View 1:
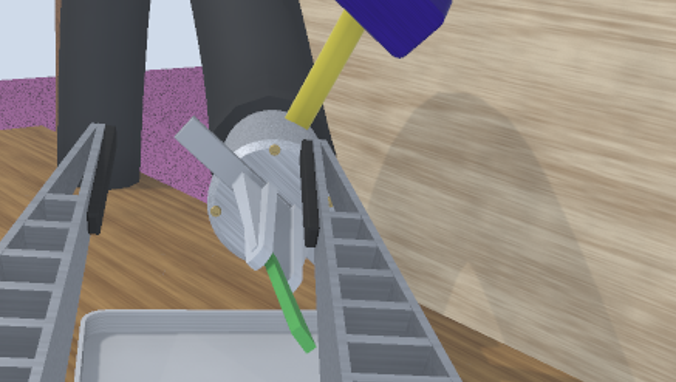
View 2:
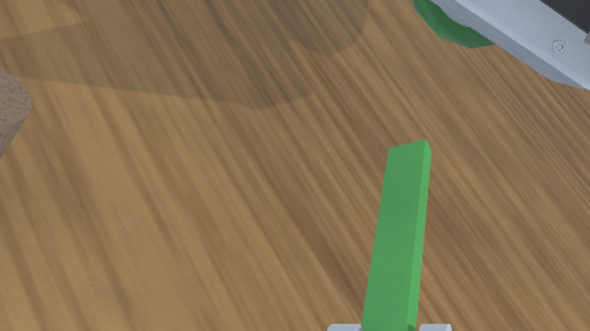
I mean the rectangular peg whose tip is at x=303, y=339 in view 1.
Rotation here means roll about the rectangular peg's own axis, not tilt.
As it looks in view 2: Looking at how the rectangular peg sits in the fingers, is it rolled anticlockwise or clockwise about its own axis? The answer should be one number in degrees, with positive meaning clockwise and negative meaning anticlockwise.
-12

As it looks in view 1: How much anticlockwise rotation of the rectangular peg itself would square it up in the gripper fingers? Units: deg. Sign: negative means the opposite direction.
12

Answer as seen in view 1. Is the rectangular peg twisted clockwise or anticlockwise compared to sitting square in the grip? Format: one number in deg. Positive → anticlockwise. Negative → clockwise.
-12

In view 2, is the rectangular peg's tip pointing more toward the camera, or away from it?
Away
